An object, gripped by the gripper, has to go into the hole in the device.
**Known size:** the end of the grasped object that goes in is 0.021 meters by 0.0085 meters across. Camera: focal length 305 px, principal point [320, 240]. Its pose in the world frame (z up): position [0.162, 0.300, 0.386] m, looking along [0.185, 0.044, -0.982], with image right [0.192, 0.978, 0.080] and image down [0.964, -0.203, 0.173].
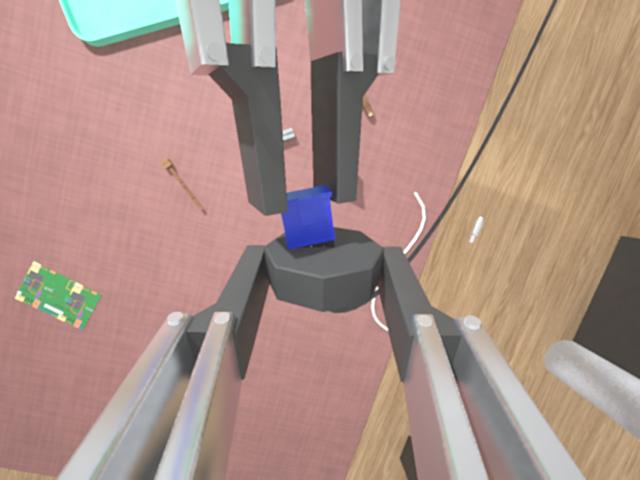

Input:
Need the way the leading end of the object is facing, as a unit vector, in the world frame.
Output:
[0.94, -0.03, -0.33]
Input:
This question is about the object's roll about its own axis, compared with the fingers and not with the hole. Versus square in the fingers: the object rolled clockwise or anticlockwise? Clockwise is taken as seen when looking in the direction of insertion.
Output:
Clockwise
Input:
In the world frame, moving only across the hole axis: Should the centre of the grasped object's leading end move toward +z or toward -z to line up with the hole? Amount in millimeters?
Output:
-z, 2.4 mm
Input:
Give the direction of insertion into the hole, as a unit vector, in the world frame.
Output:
[0.96, -0.17, -0.24]
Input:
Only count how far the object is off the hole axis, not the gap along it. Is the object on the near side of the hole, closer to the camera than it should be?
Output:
Yes
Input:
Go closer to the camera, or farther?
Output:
Farther.
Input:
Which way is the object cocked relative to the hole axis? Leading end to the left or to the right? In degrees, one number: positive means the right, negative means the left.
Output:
+8
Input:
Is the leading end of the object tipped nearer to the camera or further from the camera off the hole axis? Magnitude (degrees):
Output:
Further, 6 degrees
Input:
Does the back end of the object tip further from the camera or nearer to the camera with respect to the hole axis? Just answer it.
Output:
Nearer
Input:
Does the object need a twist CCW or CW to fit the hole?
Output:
It needs a 12° twist CW.
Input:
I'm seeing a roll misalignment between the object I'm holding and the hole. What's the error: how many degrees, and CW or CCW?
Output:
12° CCW
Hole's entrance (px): [311, 243]
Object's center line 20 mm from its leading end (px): [303, 199]
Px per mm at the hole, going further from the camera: 0.9
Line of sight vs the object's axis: 60 degrees
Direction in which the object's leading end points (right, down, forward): [0.13, 0.86, 0.50]
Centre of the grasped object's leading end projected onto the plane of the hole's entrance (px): [310, 245]
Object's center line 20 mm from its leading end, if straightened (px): [309, 197]
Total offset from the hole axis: 2.5 mm
